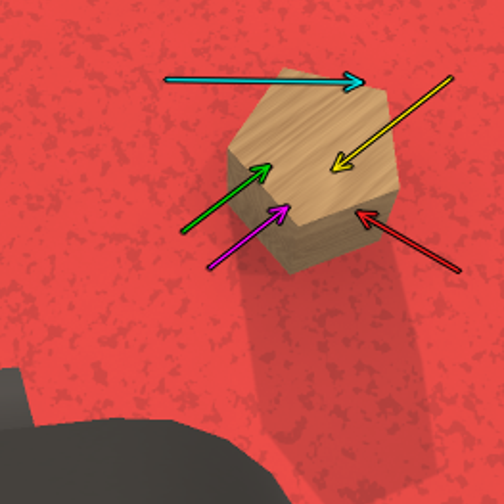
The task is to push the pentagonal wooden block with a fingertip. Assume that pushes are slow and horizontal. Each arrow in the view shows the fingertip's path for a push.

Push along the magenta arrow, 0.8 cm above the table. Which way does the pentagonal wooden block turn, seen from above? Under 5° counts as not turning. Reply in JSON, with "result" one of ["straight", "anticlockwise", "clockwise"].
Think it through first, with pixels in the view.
The push goes from [209, 267] to [286, 207].
In the view, it goes mostly right.
The center of mass is at [313, 172]. Projected to the push's height, it's at [310, 188].
The push's line passes through the center of mass.
Pushing right, through the center of mass, slides it with almost no turn.
Answer: {"result": "straight"}
